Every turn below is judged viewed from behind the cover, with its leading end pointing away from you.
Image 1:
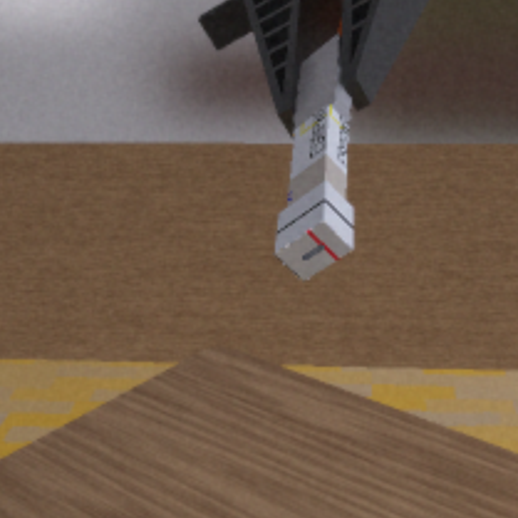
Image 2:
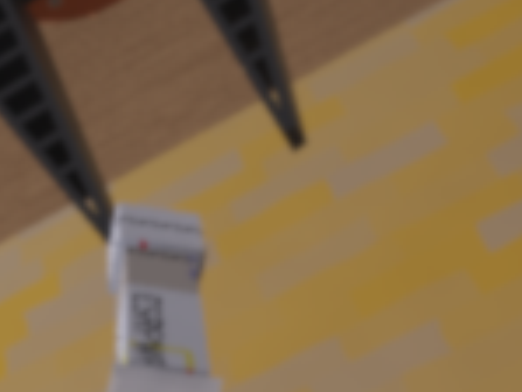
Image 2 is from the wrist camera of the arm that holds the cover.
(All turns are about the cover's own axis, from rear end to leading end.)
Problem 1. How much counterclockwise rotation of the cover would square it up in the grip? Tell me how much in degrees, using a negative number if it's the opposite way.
+11.2
